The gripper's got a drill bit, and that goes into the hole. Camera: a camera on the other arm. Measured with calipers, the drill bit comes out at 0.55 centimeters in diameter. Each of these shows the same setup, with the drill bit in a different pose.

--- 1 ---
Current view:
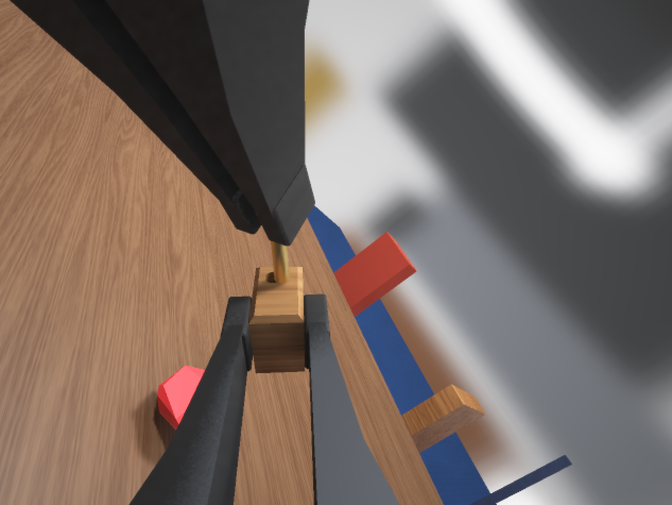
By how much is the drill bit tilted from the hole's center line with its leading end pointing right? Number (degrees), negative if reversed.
1.4

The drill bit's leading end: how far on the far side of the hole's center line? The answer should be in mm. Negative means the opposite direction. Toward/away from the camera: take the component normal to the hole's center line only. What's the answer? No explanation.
-1.9
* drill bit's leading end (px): (282, 279)

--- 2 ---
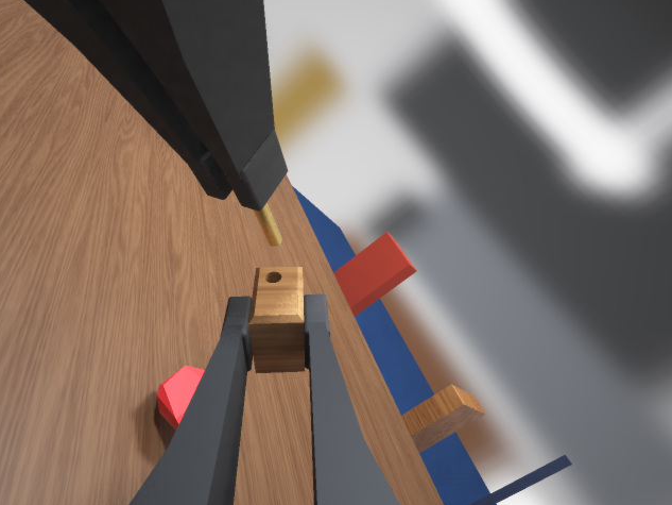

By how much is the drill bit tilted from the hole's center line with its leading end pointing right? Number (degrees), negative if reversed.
15.1

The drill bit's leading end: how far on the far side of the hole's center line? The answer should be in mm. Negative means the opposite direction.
10.4
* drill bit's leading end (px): (275, 242)

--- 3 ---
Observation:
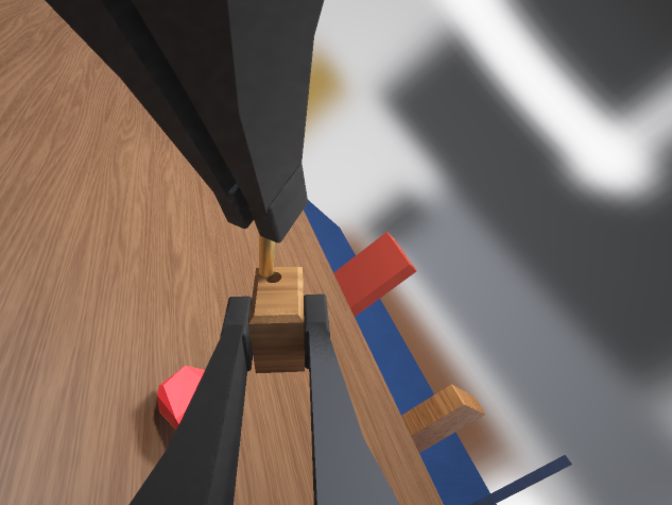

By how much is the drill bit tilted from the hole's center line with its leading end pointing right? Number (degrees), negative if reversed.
-5.0

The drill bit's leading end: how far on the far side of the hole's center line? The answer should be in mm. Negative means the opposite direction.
2.2
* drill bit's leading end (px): (266, 273)

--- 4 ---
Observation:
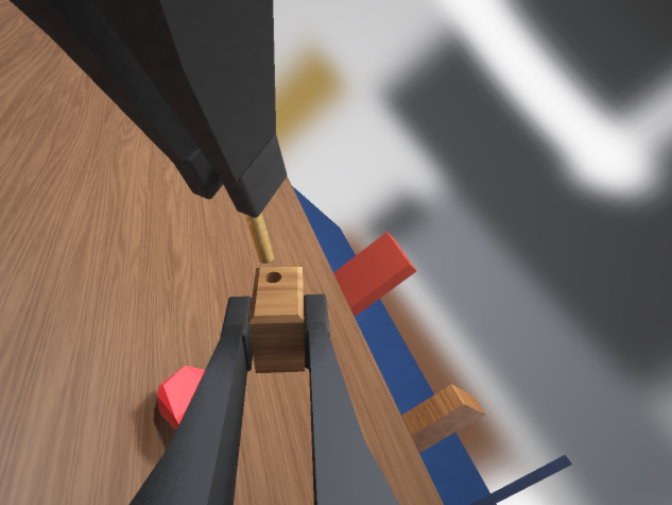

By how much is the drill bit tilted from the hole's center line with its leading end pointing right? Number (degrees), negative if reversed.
9.9

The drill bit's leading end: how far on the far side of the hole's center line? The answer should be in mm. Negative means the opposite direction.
-2.4
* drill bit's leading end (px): (267, 260)

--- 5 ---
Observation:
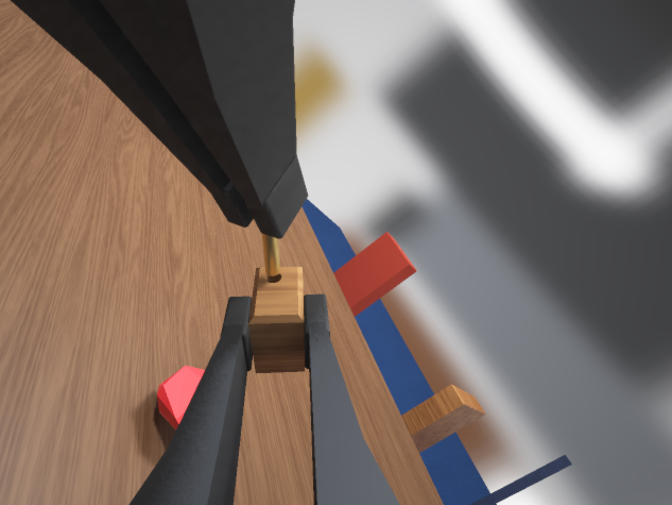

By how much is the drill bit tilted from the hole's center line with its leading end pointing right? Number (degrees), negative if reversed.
0.0

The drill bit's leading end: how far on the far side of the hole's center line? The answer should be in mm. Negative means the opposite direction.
0.0
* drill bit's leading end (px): (272, 272)

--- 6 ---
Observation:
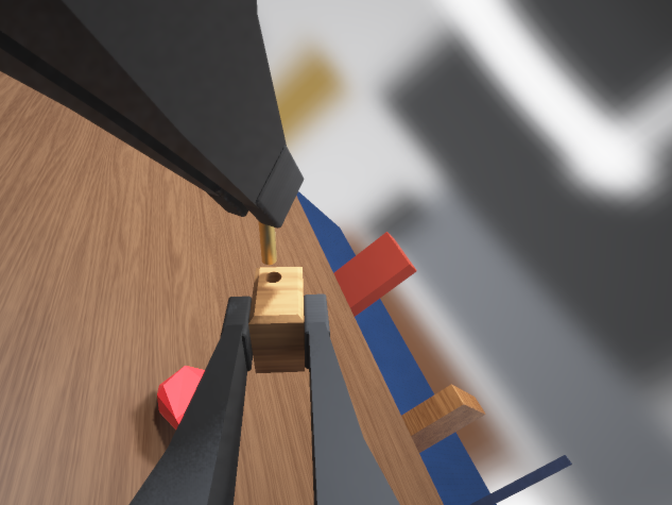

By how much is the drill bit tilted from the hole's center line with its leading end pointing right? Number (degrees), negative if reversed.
-0.5

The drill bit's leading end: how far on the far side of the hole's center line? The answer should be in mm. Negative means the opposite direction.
2.1
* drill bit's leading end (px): (269, 261)

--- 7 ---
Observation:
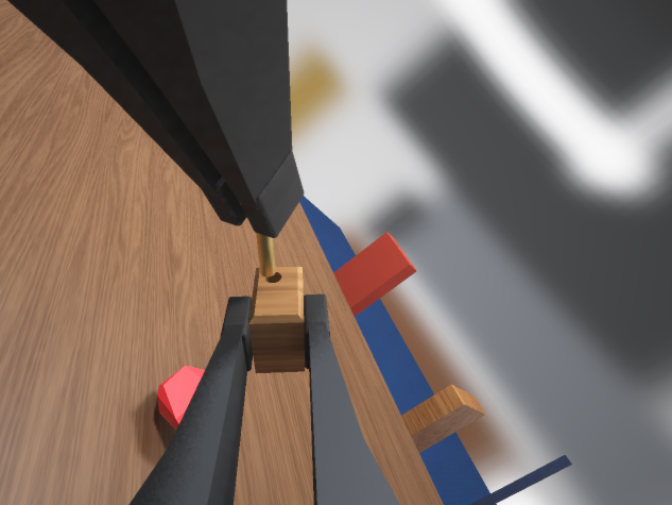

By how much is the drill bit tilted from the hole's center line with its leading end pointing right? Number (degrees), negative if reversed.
0.0

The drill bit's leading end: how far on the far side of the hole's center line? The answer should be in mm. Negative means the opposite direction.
-3.5
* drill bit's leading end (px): (268, 272)

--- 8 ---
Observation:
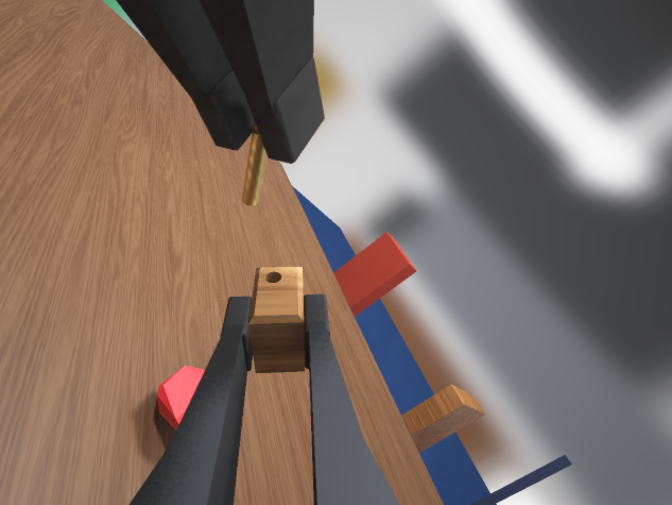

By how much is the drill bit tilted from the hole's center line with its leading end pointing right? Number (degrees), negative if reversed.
-12.0

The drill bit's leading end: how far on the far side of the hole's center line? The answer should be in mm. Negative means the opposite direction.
4.7
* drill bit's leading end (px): (249, 201)
